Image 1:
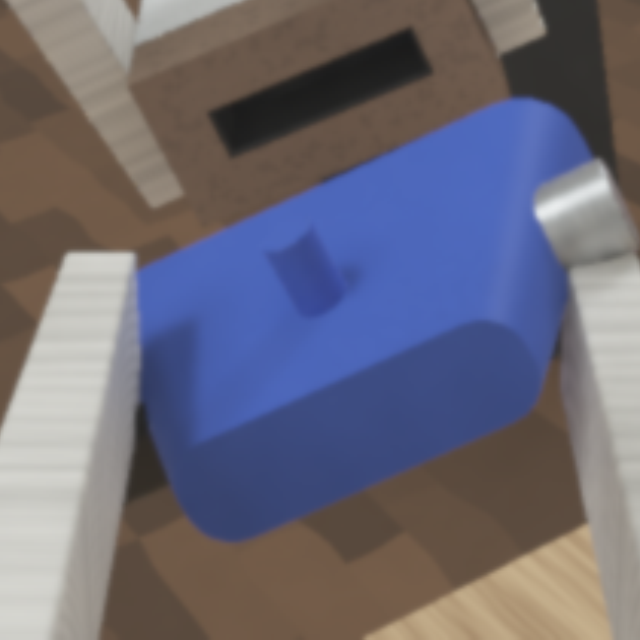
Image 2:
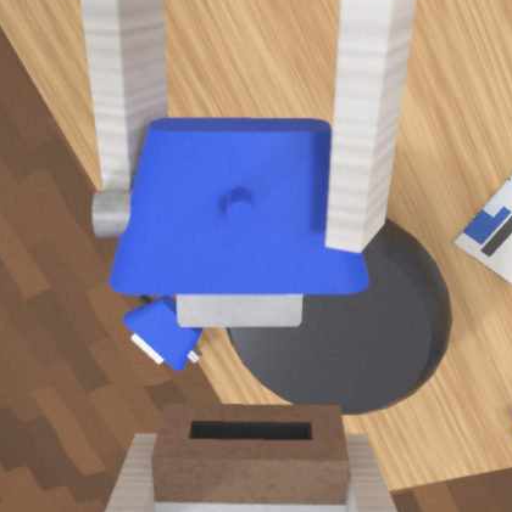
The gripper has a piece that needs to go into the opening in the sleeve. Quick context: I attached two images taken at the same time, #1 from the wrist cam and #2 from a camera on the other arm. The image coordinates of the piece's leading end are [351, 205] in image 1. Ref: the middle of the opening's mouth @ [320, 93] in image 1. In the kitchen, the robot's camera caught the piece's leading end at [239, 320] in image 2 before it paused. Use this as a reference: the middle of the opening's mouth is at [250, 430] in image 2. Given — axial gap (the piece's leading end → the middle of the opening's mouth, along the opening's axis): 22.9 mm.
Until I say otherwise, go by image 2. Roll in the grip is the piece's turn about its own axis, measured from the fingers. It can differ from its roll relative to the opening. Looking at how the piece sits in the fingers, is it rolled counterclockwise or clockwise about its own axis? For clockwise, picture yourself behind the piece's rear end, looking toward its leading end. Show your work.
Across its leading end, its midline runs from [181, 321] to [297, 320]
Square in the fingers, that would run from [188, 308] to [293, 333]
So it's rolled about 26° counterclockwise
Answer: counterclockwise
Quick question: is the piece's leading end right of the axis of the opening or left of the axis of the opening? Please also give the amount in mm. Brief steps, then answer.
Leading end at [239, 320], opening at [250, 430]
Gap along the axis ≈ 22.9 mm
Pushed straight in, it lands at [240, 426]
Its miss has a component of 10.4 px left
Scale that way ≈ 5.18 px/mm
Offset = 10.4 / 5.18 = 2.0 mm
Answer: left, 2.0 mm
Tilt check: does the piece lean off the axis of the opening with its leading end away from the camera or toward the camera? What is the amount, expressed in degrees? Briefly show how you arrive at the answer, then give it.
If it were straight, the piece would be seen about 63° from end-on
It's seen about 61° from end-on
Its rear end leans 63 - 61 = 2° toward the camera, so its leading end points away from the camera
Answer: away, 2 degrees
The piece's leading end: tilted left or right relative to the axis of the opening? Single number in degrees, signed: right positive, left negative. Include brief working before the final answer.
Leading end at [239, 320]
30 mm back along its center line: [240, 160]
If it were straight, that would be at [237, 158]
The difference has a component of 2.3 px right
At about 6.11 px/mm, that's 2.3 / 6.11 = 0.4 mm
Its rear end leans asin(0.4 / 30) = 1° that way, so its leading end points left
Answer: -1
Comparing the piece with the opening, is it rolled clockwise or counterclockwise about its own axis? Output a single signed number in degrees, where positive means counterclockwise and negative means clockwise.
3
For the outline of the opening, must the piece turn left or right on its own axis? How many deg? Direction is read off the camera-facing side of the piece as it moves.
left, 3 degrees
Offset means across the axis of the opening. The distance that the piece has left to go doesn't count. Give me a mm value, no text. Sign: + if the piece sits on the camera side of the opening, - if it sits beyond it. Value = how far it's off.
-1.4
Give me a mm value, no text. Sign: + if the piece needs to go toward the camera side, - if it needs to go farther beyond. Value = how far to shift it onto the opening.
1.4
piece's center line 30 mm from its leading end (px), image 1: [354, 388]
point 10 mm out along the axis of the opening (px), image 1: [322, 137]
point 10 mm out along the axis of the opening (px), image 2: [250, 385]
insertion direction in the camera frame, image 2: [0.00, 0.91, 0.41]
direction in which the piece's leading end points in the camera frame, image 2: [-0.01, 0.89, 0.45]
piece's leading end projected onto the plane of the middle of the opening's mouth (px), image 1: [343, 96]
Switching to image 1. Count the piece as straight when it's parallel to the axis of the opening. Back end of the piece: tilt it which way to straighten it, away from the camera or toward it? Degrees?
Away from the camera, 2°
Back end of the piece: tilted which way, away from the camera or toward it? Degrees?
Toward the camera, 2°
